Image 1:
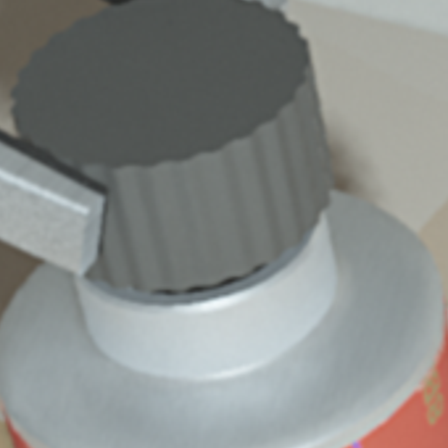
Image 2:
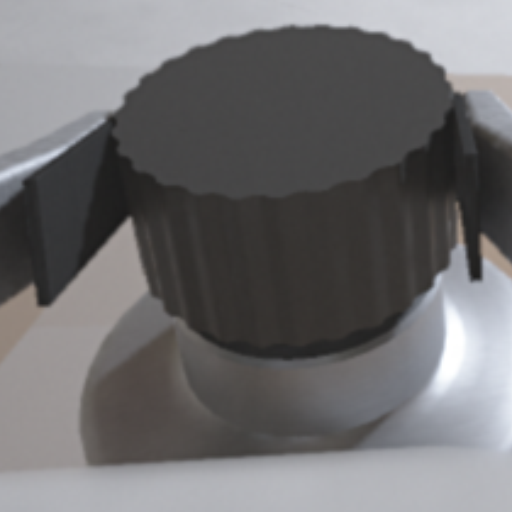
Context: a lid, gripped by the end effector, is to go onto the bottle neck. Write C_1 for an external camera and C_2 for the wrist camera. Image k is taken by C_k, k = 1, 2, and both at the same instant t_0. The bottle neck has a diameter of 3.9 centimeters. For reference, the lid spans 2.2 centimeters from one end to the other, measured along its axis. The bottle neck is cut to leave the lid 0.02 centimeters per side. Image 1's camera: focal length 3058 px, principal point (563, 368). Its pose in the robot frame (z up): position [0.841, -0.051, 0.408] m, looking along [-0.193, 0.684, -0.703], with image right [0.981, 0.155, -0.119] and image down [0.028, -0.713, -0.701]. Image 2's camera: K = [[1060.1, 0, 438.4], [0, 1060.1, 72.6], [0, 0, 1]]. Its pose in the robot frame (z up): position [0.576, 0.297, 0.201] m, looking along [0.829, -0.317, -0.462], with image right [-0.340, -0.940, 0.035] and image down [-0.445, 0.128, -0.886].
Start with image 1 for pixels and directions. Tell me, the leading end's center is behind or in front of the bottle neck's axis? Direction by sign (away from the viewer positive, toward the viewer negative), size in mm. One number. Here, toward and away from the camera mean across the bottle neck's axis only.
0.0
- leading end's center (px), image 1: (189, 198)
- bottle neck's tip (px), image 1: (195, 227)
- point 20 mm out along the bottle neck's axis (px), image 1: (170, 119)
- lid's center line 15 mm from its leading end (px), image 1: (170, 117)
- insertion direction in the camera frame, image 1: [0.11, 0.75, 0.65]
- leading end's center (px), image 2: (302, 236)
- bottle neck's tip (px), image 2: (306, 266)
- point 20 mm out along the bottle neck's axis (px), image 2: (291, 149)
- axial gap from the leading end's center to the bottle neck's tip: 5.4 mm
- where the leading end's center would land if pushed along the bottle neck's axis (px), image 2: (306, 266)
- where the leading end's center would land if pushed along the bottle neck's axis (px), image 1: (195, 227)
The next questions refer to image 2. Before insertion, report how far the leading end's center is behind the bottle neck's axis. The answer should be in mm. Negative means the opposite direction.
0.0
